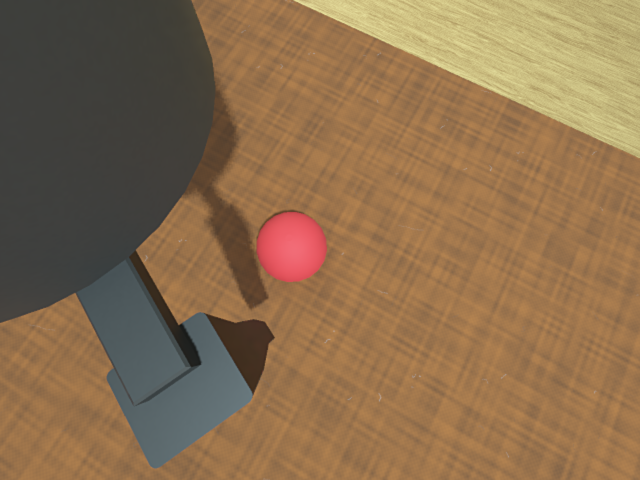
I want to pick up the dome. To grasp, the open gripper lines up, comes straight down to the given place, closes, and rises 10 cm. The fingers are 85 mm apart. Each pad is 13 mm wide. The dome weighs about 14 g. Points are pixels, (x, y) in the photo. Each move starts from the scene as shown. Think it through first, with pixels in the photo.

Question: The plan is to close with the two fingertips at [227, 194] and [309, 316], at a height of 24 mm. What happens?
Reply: Way in: clear.
Between the pads: nothing. They close 4 mm short of it.
Answer: The fingers miss it, and close on air.

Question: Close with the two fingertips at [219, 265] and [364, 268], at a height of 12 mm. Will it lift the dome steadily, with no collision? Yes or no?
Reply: Way in: clear.
The fingers overlap it by 8 mm from their tips.
They meet a corner or a slope.
That's too steep for friction to hold.
Answer: No
